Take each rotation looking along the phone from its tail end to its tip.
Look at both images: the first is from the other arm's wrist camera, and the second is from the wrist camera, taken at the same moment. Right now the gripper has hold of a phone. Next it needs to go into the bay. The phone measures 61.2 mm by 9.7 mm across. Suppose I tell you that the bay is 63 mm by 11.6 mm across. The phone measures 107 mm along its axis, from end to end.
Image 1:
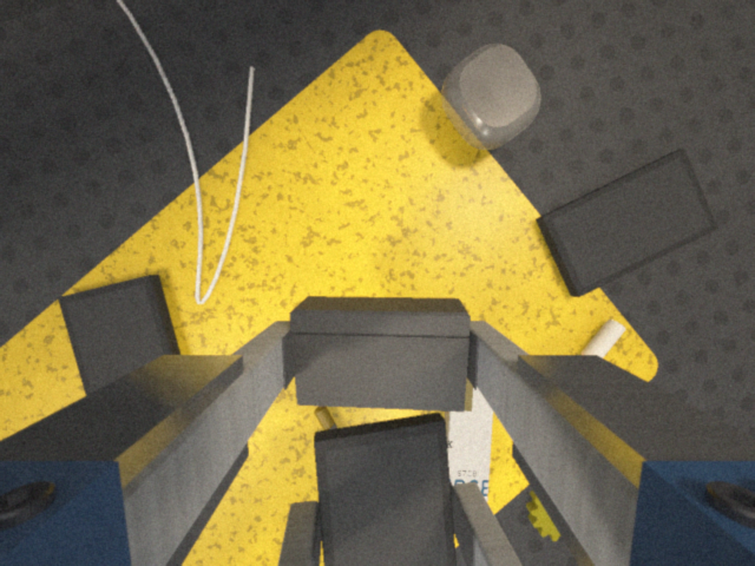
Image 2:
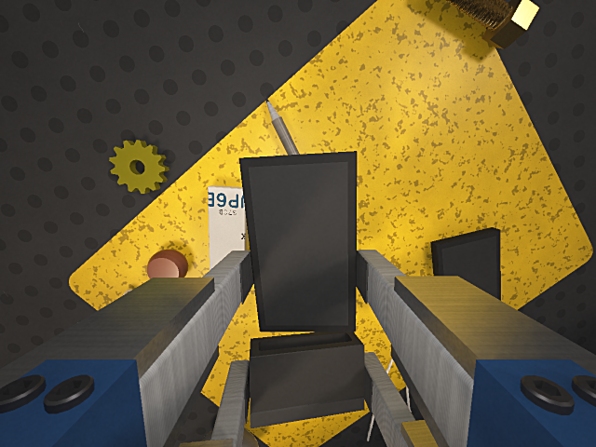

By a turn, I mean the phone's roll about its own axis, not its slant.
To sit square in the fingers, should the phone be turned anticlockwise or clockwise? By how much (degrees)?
anticlockwise, 3°
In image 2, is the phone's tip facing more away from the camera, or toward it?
away
